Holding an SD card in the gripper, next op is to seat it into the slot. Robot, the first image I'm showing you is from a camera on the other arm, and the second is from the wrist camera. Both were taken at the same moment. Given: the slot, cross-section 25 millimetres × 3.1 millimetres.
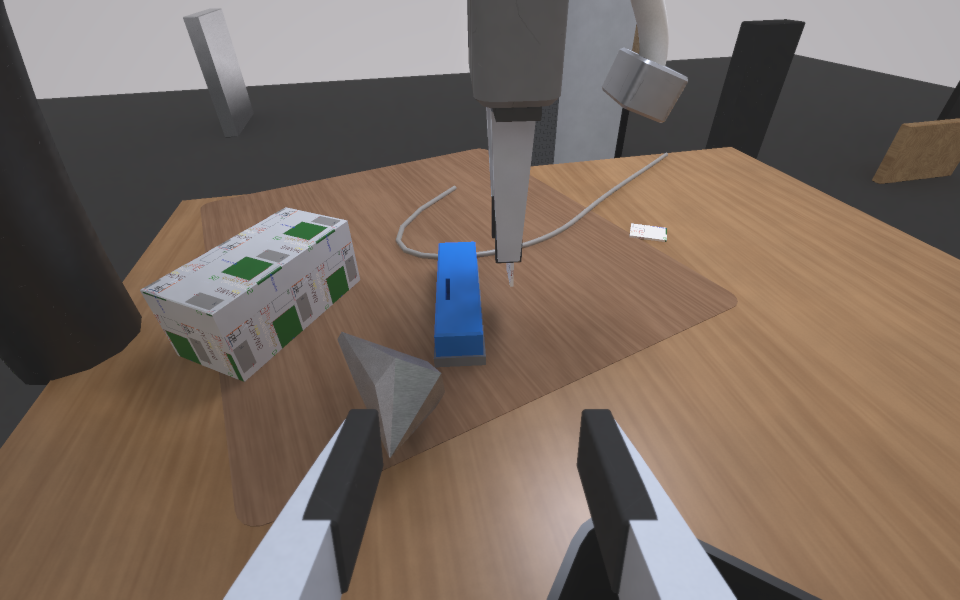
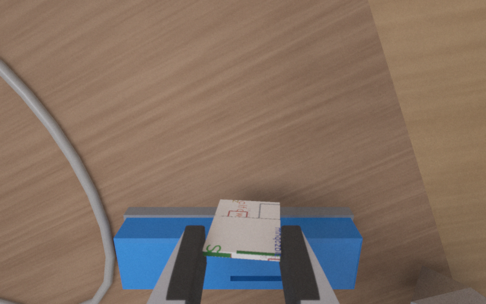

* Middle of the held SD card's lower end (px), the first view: [509, 278]
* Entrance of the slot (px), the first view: [447, 288]
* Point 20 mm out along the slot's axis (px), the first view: [445, 264]
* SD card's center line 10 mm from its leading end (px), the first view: [510, 265]
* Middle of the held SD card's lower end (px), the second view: [249, 202]
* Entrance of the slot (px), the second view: [257, 278]
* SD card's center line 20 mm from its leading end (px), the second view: [244, 232]
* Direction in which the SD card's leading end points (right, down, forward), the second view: [0.10, -0.35, 0.93]
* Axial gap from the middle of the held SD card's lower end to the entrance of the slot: 4.0 mm
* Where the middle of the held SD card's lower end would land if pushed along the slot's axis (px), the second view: [249, 198]
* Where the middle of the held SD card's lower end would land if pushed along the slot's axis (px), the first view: [509, 283]
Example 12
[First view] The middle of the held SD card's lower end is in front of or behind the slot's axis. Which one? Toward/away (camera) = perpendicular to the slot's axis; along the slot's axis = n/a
Behind
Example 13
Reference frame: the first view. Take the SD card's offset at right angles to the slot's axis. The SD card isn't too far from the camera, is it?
Yes, it is.
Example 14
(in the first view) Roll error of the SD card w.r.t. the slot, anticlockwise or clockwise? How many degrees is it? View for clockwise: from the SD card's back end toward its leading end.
0.0°
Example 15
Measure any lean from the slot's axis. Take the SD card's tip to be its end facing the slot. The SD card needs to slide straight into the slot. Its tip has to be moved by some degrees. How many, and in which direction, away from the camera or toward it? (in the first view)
6.0 degrees, away from the camera.
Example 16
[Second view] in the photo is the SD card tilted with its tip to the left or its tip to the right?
right
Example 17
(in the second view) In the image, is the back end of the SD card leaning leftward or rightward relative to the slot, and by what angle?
Leftward, 6.0°
